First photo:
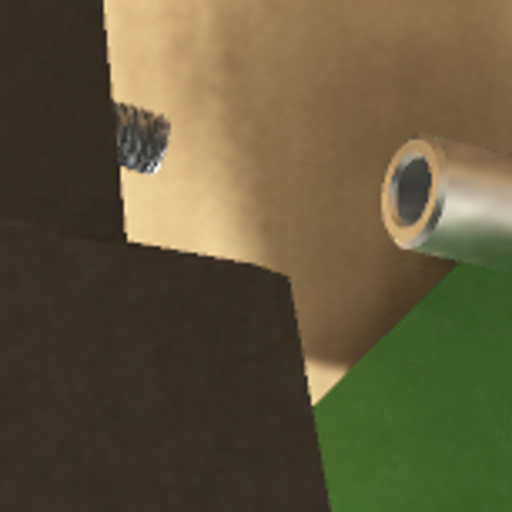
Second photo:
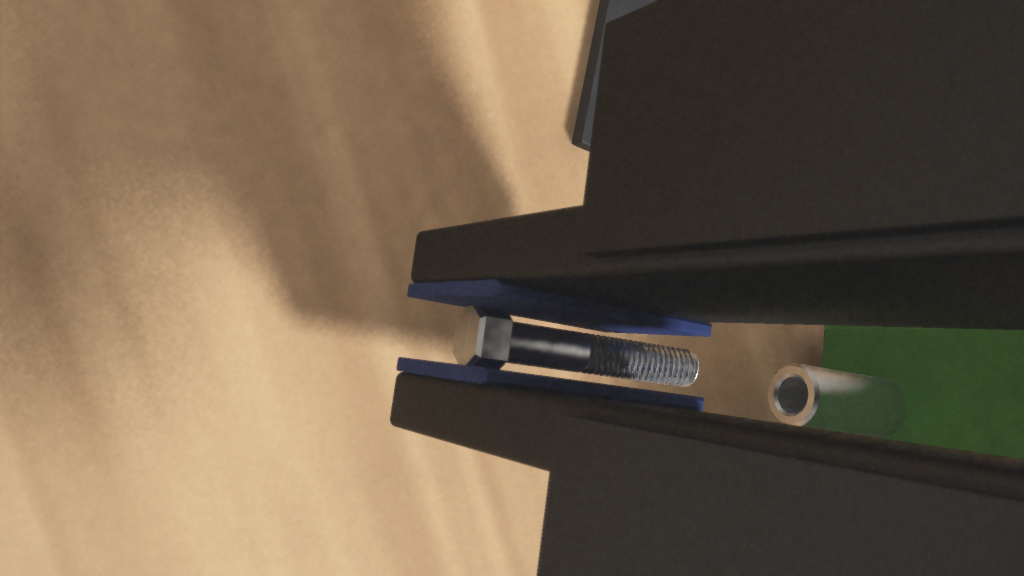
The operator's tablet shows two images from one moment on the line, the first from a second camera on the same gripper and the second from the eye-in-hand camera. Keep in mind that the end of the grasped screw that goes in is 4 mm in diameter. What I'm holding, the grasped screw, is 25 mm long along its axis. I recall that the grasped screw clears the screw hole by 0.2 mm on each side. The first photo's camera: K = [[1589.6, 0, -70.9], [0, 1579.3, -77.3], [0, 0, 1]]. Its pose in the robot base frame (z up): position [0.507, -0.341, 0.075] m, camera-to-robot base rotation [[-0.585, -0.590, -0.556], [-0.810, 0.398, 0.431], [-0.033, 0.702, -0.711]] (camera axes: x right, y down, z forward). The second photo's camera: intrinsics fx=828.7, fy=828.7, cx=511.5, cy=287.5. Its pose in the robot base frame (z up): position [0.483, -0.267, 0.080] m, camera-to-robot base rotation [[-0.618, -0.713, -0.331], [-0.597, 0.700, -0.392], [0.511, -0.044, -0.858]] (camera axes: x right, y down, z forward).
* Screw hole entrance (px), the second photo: [790, 394]
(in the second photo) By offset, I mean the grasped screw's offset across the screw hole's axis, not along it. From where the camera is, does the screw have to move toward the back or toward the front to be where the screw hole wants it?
back
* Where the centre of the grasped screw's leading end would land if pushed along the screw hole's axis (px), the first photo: [423, 208]
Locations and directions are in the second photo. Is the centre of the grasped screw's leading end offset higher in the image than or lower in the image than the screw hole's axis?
Higher
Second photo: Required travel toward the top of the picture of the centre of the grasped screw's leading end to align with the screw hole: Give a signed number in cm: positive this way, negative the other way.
-0.12
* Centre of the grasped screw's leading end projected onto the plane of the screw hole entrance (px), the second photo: [806, 386]
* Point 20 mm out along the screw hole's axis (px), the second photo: [658, 375]
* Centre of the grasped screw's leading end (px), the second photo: [687, 368]
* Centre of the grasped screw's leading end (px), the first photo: [158, 146]
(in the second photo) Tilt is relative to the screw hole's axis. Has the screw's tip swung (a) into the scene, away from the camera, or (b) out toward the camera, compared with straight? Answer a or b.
b
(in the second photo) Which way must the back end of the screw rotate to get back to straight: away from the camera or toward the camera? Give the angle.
Toward the camera, 5.1°
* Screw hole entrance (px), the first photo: [409, 189]
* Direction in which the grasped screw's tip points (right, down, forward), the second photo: [0.89, 0.16, 0.42]
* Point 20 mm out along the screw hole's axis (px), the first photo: [120, 122]
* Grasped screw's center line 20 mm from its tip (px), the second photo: [513, 342]
